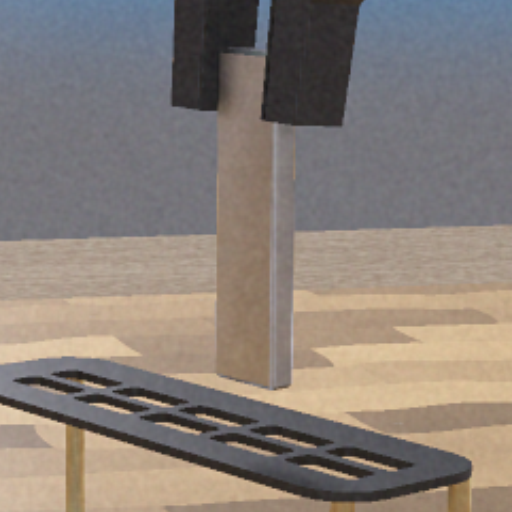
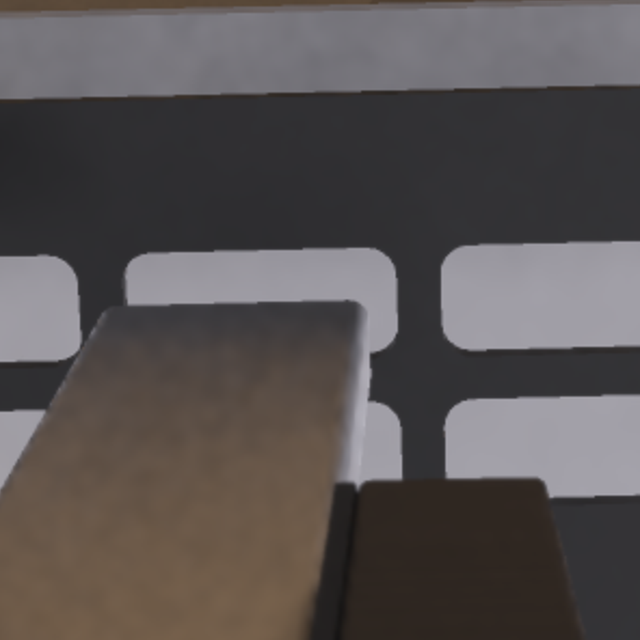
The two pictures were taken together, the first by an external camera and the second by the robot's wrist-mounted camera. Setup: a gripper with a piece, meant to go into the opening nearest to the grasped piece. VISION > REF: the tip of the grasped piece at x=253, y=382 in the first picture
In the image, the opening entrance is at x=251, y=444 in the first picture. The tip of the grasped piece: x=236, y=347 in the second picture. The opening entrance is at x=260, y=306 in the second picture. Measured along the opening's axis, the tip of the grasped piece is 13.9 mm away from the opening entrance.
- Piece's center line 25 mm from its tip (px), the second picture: x=204, y=443
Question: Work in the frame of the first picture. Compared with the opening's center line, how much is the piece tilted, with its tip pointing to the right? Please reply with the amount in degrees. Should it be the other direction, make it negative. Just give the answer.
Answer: 0
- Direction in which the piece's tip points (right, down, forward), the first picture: [0.00, 1.00, 0.09]
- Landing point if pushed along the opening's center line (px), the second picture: x=250, y=303
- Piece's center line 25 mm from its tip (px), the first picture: x=254, y=268
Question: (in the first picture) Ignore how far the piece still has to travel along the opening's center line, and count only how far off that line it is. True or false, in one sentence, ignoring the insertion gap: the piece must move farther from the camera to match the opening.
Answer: True, it must move farther from the camera.
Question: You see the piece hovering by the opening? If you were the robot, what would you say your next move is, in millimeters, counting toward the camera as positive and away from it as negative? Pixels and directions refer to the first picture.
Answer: -0.7 mm
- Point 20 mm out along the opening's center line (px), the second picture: x=240, y=371
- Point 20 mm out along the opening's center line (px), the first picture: x=252, y=354
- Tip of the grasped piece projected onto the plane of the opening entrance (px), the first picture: x=252, y=444
